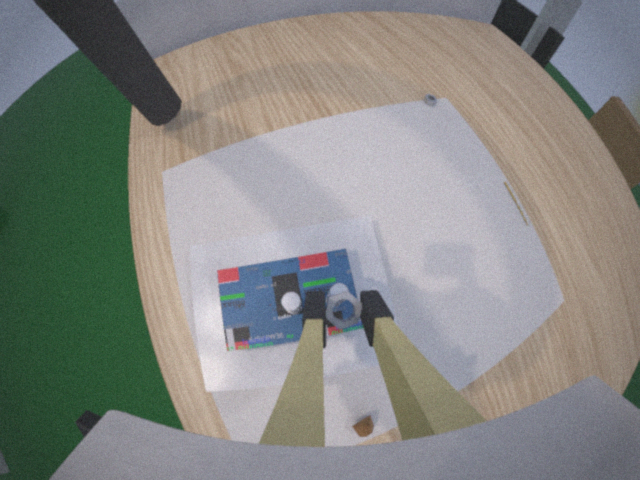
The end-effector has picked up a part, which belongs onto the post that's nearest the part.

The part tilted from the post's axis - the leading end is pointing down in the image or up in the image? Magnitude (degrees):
10° up

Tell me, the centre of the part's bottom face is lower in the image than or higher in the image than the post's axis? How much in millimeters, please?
8.7 mm lower

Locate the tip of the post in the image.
[339, 292]

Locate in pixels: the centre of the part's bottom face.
[342, 308]

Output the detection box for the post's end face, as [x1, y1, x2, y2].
[330, 283, 348, 301]

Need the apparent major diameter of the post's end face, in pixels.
19

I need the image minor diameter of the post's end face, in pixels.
18

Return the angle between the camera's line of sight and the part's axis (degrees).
7

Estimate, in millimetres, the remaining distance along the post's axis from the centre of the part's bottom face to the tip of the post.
Can't tell exactly from nearly end-on: probably 0 to 14 mm. A side view would settle it.

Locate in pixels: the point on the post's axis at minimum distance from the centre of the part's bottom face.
[339, 291]

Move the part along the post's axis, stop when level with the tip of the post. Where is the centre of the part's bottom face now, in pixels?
[341, 309]
